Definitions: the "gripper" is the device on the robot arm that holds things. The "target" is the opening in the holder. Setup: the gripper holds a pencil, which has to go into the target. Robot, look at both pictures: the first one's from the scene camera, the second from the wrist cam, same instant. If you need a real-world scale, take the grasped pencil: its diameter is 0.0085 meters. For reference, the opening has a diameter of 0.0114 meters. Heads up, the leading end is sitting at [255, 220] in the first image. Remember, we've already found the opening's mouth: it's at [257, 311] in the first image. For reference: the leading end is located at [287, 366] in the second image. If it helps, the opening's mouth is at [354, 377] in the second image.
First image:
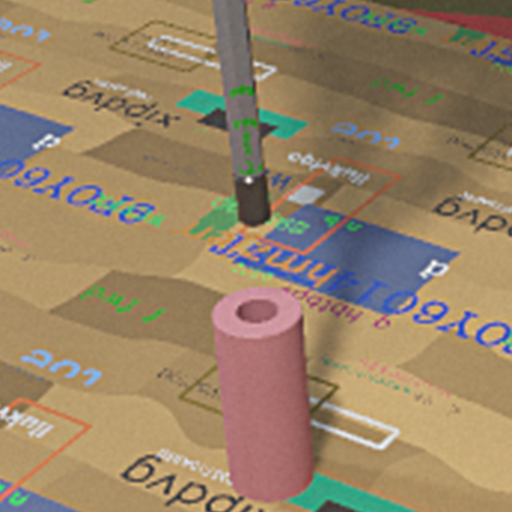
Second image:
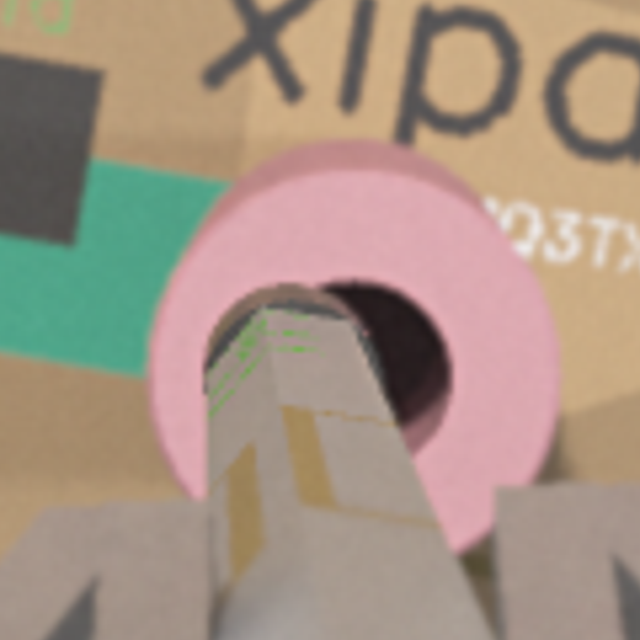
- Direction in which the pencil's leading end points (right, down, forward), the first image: [0.00, 0.84, 0.55]

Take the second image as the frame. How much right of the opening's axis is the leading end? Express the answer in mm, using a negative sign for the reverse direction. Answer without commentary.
-3

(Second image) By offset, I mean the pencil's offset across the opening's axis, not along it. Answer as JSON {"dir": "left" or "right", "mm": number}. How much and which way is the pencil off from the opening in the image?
{"dir": "left", "mm": 3}
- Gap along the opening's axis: 31 mm
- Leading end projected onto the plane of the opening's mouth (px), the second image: [292, 322]

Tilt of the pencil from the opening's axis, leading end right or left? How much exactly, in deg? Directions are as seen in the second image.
2 degrees left

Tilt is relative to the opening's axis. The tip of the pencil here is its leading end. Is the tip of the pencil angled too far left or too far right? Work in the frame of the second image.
Too far left
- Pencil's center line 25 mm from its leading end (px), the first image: [245, 134]
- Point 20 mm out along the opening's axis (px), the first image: [251, 247]
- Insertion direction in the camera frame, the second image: [0.01, -0.09, 1.00]

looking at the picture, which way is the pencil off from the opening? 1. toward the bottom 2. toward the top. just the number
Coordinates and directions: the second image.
2
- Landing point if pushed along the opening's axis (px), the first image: [263, 320]
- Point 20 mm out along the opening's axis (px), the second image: [355, 409]
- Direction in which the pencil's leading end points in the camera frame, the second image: [-0.01, -0.09, 1.00]
